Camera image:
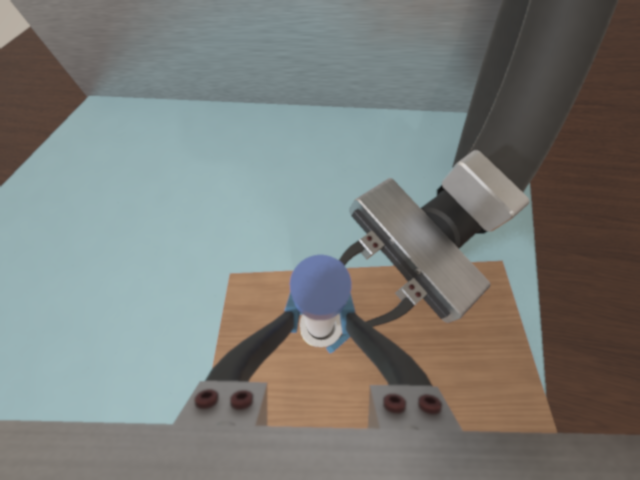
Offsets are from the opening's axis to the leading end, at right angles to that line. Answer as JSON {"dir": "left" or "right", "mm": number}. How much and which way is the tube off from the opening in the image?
{"dir": "left", "mm": 2}

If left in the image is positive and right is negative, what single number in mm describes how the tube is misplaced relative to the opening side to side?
+2 mm

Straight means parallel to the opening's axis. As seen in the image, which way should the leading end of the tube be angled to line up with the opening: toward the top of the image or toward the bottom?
top

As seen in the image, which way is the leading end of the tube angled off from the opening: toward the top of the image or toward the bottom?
bottom

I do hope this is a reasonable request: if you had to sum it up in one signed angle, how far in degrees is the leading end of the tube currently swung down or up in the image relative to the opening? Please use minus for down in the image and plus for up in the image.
-3°

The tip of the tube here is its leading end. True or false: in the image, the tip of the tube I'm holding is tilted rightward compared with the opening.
True
